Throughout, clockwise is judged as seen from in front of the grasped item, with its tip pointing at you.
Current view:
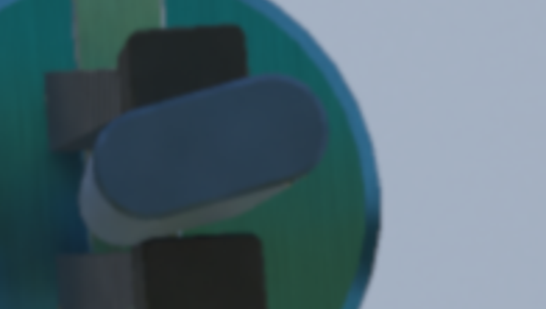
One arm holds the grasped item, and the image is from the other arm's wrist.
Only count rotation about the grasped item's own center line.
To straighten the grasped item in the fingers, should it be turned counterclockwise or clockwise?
clockwise
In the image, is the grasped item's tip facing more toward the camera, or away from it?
toward
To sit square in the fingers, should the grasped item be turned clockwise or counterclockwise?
clockwise
